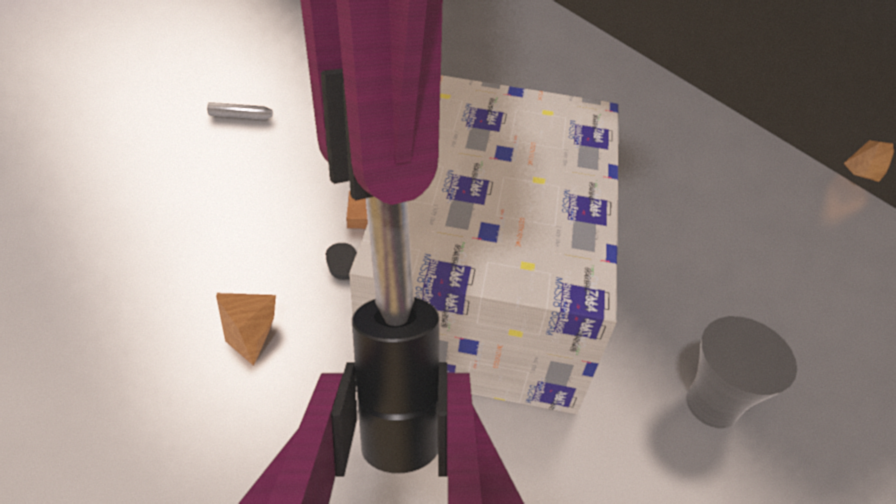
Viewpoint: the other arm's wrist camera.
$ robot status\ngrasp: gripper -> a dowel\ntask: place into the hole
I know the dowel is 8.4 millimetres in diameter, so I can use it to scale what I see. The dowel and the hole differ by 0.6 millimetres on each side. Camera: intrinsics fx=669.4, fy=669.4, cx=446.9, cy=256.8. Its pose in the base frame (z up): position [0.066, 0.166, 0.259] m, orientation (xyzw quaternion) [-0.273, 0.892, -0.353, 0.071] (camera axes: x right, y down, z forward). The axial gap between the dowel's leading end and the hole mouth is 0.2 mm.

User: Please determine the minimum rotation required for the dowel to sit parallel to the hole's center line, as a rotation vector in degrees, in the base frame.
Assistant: [0, -2, -1]
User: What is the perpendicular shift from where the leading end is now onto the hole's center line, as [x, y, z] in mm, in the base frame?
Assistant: [1.3, -1.4, -0.8]
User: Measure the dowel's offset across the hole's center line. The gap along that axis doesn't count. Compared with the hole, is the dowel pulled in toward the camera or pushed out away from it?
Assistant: Pulled in
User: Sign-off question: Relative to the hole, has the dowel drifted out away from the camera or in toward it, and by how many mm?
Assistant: In toward the camera, 2.1 mm
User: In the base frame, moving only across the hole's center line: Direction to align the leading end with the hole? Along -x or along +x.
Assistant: +x
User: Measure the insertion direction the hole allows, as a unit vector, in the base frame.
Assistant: [-0.25, 0.28, -0.93]
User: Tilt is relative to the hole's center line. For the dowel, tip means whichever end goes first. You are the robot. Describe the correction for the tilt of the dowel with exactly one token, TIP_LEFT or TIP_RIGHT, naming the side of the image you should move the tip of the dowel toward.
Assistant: TIP_LEFT
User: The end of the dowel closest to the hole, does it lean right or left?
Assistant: It leans right.
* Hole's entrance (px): [395, 316]
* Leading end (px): [396, 319]
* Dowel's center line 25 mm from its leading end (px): [388, 215]
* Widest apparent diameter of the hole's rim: 43 px
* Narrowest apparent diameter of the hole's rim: 22 px
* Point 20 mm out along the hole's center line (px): [392, 235]
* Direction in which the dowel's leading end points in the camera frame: [0.04, 0.90, 0.43]
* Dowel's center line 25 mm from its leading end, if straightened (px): [392, 216]
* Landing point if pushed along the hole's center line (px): [396, 320]
